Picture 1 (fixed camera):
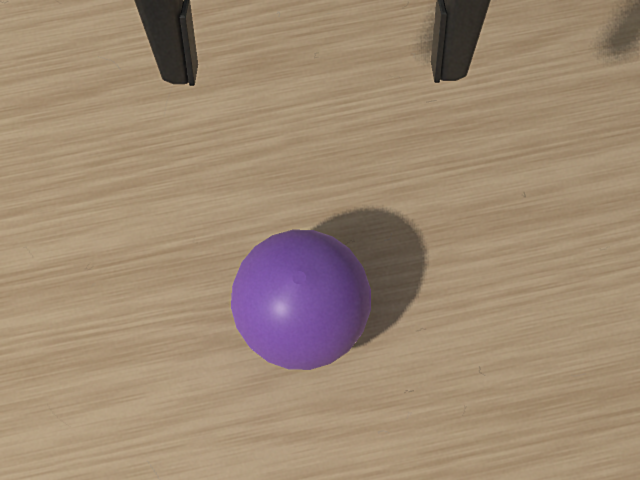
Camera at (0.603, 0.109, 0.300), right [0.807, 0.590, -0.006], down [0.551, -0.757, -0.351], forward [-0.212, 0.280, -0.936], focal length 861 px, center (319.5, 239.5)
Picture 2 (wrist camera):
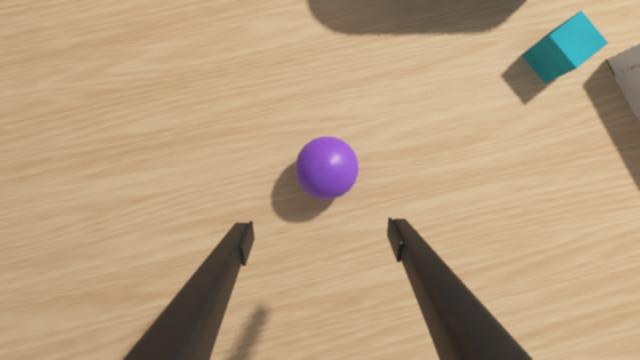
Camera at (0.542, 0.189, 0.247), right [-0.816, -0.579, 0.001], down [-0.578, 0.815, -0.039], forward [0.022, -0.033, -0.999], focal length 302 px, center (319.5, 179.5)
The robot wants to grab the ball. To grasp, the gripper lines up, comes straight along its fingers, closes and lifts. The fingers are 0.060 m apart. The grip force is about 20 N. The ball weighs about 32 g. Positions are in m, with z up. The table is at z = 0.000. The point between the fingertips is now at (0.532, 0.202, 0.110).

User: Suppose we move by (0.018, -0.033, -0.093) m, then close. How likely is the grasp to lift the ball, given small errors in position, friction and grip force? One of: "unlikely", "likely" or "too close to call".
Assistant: likely

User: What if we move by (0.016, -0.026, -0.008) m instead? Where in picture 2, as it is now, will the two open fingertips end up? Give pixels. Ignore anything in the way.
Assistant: (262, 164) and (386, 161)

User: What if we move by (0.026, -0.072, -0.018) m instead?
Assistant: (303, 82) and (418, 80)

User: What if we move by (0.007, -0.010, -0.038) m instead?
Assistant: (269, 200) and (373, 197)

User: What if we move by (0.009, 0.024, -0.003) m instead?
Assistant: (209, 260) and (340, 257)

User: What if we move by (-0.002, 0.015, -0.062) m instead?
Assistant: (262, 238) and (355, 236)

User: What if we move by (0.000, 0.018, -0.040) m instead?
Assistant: (250, 247) and (353, 244)

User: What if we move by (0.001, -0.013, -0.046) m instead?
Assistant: (282, 201) and (381, 199)
